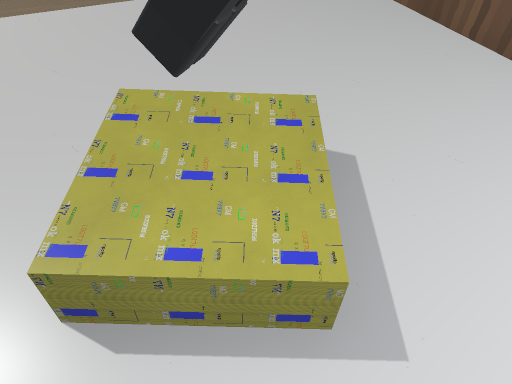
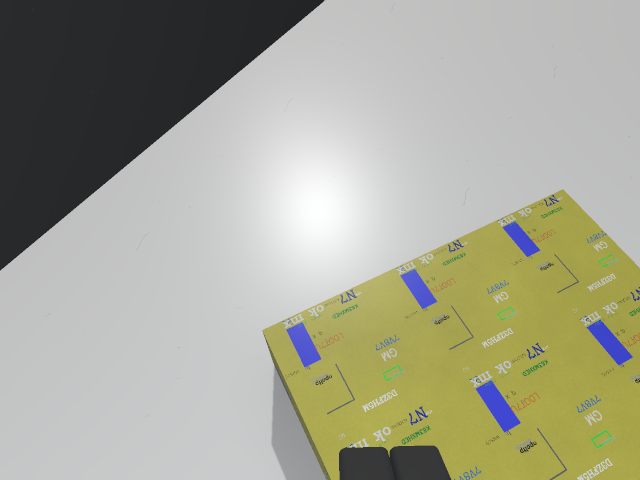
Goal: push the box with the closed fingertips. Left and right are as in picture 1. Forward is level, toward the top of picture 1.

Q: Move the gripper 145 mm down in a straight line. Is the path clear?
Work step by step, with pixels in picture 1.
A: Path of the gripper's tip: [170, 44] to [201, 284]
Height above the table: 192 mm to 47 mm
After 129 mm, a finger hits the box at [211, 276].
Answer: No.
